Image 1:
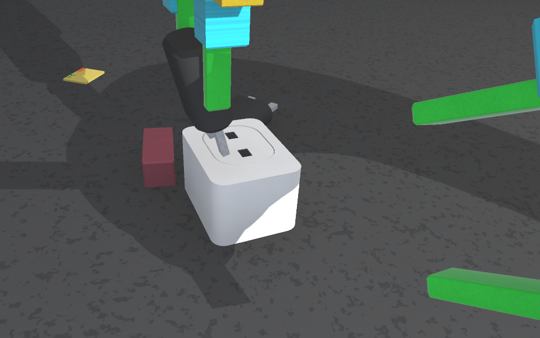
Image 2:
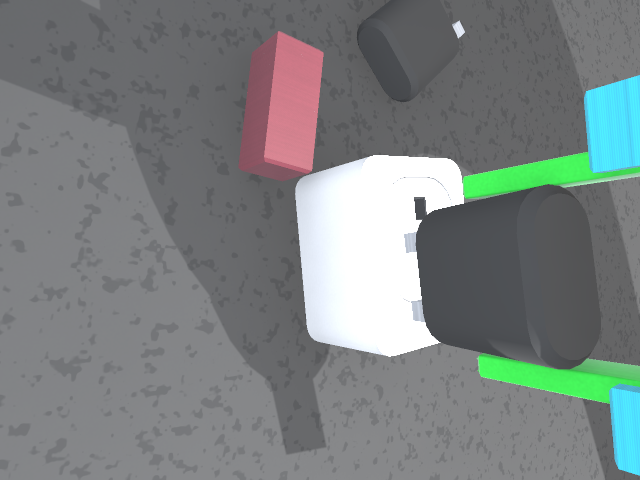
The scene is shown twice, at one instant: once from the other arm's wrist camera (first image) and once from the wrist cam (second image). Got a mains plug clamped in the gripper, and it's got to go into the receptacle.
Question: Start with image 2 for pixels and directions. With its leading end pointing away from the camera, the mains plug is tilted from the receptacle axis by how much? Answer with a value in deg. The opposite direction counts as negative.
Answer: 15
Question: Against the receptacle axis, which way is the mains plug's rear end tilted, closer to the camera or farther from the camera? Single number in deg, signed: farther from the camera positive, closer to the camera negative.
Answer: -15
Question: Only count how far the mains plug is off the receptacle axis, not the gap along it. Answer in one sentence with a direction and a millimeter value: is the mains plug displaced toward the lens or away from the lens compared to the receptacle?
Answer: It is displaced 15 mm toward the lens.
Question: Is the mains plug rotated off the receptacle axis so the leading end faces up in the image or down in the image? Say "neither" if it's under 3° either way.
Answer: neither
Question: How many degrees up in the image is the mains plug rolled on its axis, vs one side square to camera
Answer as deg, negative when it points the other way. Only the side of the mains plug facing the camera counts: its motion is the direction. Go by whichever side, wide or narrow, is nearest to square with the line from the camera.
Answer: -6
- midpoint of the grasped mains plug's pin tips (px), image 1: (218, 144)
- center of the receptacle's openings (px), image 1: (237, 143)
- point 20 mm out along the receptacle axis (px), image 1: (238, 112)
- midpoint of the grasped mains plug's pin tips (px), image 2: (412, 276)
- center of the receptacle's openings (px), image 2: (423, 238)
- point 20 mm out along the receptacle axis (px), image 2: (469, 235)
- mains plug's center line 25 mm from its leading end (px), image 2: (461, 276)
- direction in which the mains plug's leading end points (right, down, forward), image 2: [-0.35, 0.06, 0.93]
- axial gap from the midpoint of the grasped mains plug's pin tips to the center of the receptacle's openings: 9 mm
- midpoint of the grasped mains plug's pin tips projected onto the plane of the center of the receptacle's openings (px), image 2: (393, 276)
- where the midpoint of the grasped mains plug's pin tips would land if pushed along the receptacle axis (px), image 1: (218, 158)
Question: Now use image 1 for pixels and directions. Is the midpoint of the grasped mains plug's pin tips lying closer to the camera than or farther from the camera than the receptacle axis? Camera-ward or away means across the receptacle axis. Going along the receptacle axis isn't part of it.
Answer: closer
